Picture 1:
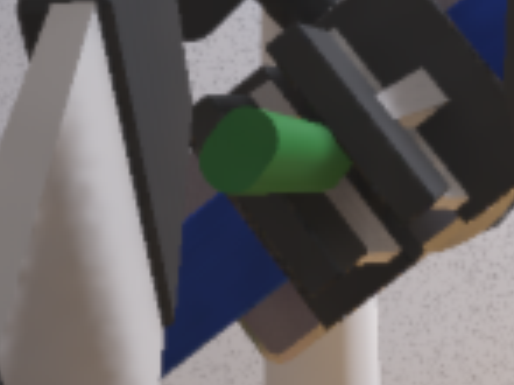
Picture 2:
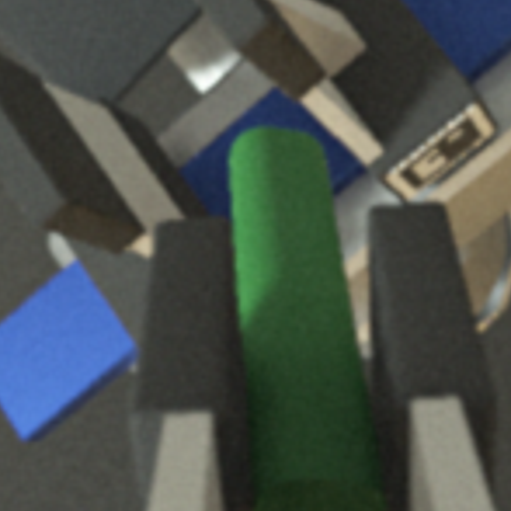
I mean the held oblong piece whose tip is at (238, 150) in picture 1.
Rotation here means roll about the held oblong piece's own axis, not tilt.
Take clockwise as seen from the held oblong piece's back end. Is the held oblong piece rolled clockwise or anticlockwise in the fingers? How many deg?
clockwise, 15 degrees
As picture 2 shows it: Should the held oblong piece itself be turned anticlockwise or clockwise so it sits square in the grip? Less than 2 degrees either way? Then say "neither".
anticlockwise
